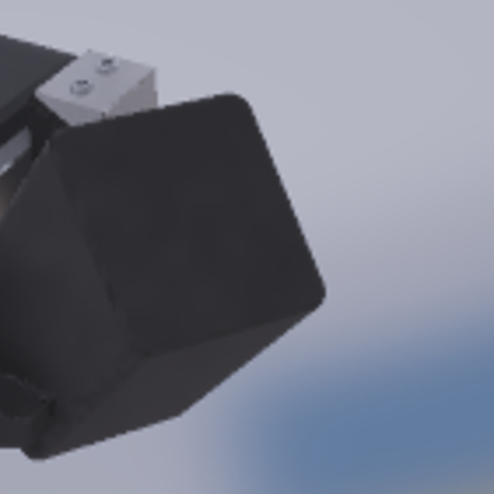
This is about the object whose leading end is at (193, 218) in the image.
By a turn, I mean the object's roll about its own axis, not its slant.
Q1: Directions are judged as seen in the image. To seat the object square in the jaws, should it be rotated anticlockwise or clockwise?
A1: Anticlockwise

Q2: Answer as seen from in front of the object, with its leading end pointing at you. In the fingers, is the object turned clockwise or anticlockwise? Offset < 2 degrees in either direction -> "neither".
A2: Clockwise

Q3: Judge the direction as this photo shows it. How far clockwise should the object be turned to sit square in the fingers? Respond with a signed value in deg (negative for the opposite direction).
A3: -24
